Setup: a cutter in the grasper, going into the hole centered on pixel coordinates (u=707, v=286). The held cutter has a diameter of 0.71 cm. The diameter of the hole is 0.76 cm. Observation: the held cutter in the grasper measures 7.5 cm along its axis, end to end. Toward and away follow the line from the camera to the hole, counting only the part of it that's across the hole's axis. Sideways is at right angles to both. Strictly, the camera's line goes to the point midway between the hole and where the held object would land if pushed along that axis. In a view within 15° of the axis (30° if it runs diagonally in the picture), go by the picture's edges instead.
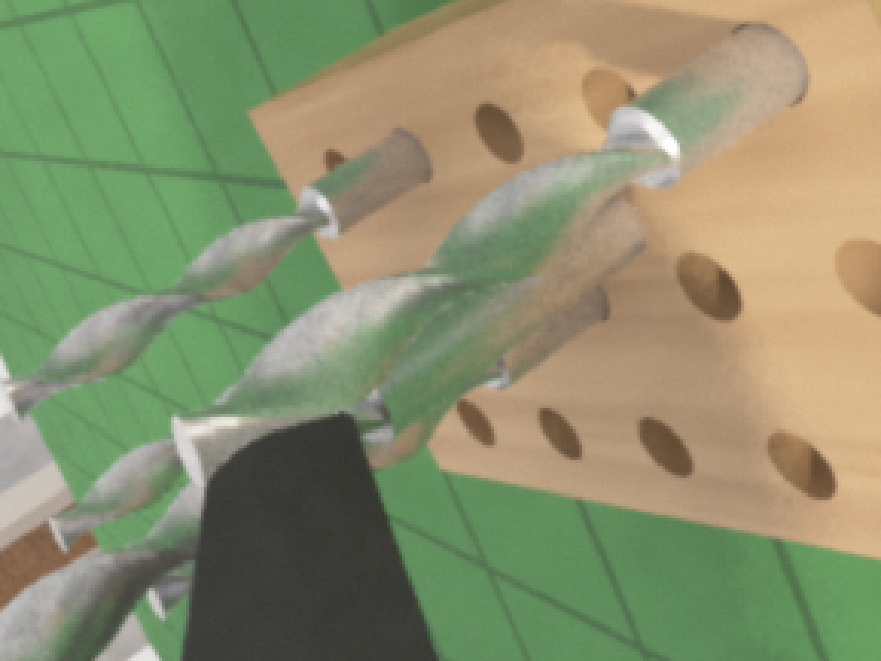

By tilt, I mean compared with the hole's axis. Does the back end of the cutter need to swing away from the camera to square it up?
Yes
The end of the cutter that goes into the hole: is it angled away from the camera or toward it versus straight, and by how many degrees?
Away from the camera, 6°
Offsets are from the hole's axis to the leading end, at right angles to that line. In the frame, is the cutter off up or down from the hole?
up
